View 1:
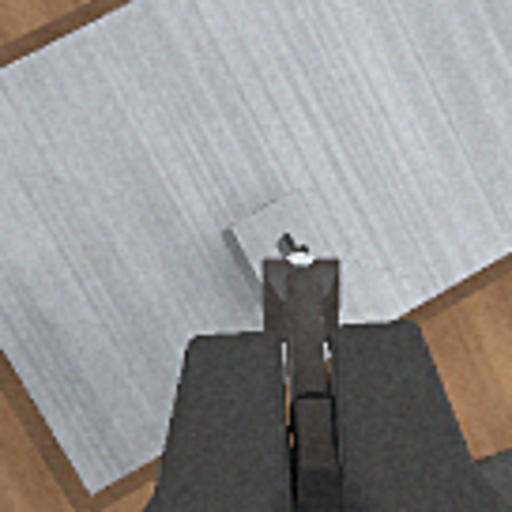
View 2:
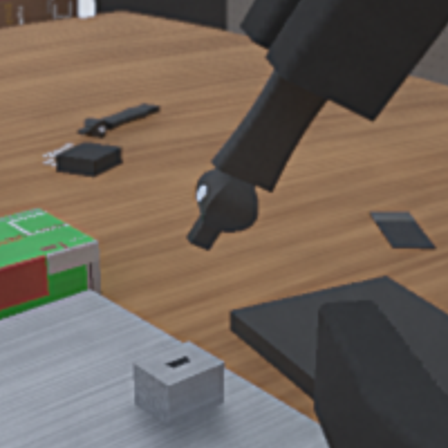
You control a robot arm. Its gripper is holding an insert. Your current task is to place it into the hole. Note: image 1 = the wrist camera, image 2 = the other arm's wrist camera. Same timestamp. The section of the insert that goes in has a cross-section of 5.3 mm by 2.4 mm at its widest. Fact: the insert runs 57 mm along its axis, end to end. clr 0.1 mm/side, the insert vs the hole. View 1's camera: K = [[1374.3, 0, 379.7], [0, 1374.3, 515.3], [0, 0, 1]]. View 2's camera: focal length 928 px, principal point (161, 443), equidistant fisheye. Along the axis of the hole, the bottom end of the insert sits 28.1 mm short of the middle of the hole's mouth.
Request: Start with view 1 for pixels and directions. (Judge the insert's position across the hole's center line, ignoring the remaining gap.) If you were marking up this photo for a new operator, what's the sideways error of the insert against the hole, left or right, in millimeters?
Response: Left, 5.0 mm
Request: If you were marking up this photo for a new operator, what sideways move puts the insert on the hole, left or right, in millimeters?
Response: Right, 5.0 mm
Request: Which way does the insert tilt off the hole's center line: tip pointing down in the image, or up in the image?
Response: up
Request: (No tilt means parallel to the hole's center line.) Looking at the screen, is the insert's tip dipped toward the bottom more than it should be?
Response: No
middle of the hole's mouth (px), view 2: (178, 362)
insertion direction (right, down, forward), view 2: [0.02, 0.82, 0.57]
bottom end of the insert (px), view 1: (298, 263)
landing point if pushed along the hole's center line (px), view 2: (198, 373)
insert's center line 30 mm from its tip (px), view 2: (282, 114)
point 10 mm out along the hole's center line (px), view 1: (304, 248)
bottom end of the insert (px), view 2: (198, 244)
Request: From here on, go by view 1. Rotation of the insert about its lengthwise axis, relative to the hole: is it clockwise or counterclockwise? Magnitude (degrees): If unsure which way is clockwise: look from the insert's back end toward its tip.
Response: clockwise, 26°
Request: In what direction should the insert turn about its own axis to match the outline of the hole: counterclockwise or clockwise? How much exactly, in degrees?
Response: counterclockwise, 26°
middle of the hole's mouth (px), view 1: (289, 252)
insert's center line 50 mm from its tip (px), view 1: (315, 480)
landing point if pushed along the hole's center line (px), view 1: (256, 274)
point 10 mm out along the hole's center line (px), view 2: (178, 319)
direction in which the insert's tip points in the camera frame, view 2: [-0.47, 0.67, 0.57]
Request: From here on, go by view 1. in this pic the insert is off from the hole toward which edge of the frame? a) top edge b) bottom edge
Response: b
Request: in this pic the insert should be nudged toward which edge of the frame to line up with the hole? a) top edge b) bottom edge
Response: a
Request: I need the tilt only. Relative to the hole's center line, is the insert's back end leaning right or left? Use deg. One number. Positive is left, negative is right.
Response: 9
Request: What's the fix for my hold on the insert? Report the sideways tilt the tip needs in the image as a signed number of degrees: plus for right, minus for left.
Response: -9°
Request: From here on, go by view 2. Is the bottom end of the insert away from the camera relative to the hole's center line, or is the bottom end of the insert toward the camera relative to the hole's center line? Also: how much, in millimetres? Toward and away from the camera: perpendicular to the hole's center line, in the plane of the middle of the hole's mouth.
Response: toward, 4.4 mm
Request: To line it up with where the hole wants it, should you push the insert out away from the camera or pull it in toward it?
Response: Push out
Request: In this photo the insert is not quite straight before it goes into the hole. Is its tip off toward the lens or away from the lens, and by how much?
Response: Away from the lens, 5°
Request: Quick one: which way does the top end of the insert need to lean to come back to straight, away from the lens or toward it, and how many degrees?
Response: Away from the lens, 5°
